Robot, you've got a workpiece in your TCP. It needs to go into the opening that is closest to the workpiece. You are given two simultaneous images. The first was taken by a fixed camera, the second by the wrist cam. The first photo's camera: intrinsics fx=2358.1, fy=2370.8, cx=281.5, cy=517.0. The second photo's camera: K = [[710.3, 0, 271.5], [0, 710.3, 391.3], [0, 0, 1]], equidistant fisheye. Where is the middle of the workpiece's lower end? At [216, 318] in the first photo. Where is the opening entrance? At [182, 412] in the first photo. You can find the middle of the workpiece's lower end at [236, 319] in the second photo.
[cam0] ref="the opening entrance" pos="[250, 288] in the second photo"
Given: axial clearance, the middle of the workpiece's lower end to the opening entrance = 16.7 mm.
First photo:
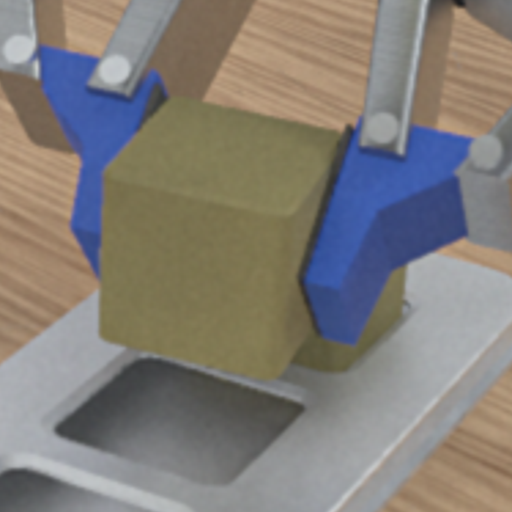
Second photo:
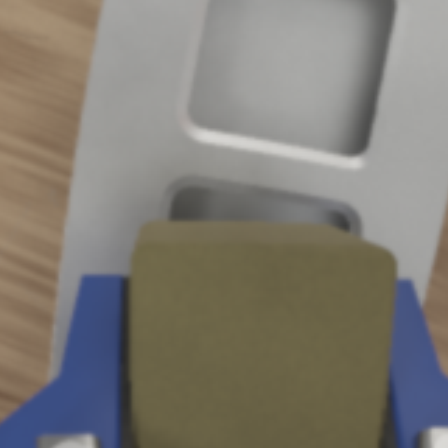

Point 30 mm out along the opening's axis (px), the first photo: [191, 233]
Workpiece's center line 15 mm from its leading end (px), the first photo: [222, 228]
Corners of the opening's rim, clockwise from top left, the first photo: [44, 427], [143, 344], [315, 397], [223, 486]
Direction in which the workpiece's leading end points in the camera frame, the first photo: [-0.07, 0.81, 0.58]
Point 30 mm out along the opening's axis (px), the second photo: [284, 340]
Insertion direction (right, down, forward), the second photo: [-0.17, -0.36, 0.92]
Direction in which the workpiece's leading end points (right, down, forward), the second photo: [-0.15, -0.32, 0.94]
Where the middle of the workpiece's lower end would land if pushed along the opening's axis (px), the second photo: [224, 293]
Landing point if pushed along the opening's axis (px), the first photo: [210, 416]

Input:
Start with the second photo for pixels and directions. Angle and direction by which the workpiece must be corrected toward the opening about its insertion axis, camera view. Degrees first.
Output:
8.2° clockwise

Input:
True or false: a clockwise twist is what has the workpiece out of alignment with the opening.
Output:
False

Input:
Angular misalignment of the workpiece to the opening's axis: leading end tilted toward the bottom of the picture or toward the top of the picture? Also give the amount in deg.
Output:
Down, 2.3°

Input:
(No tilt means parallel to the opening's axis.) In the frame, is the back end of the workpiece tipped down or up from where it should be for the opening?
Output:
up
